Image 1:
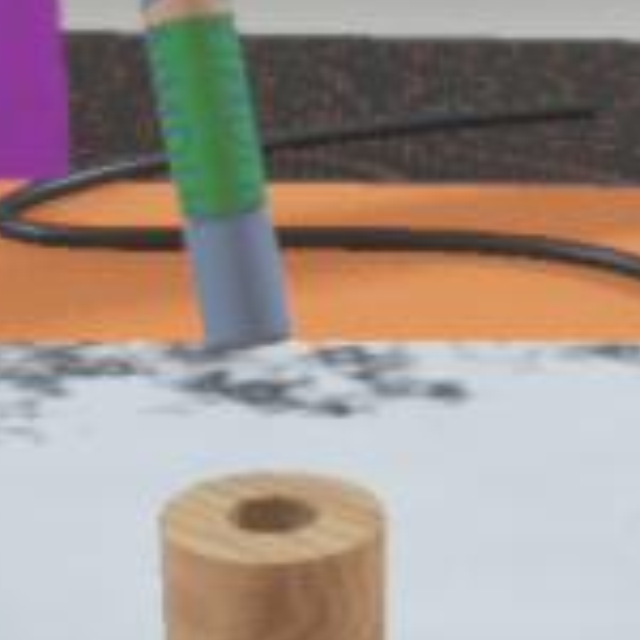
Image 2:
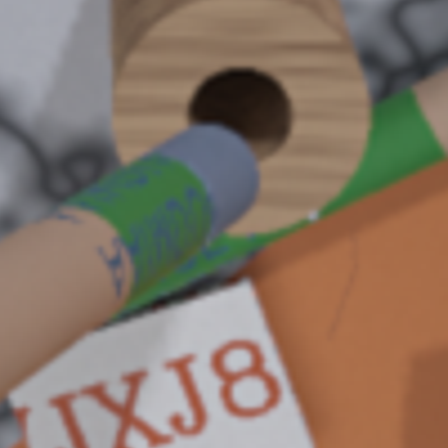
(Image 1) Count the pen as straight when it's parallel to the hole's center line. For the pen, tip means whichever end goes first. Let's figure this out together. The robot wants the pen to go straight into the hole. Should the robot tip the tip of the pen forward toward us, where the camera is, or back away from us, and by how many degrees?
Back away from us, 19.6 degrees.
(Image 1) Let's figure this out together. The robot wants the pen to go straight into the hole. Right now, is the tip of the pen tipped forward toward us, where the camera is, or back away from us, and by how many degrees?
Forward toward us, 19.6 degrees.
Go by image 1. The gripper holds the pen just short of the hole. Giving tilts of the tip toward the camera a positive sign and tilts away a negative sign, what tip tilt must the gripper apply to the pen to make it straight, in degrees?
-19.6°
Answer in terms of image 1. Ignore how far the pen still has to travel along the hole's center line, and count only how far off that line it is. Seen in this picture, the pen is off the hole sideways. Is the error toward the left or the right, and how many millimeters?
Toward the left, 1.8 mm
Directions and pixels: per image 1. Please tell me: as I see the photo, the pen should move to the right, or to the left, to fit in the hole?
To the right
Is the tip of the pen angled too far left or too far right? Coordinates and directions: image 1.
Too far right
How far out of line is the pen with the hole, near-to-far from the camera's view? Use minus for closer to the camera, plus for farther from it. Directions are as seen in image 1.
+3.0 mm
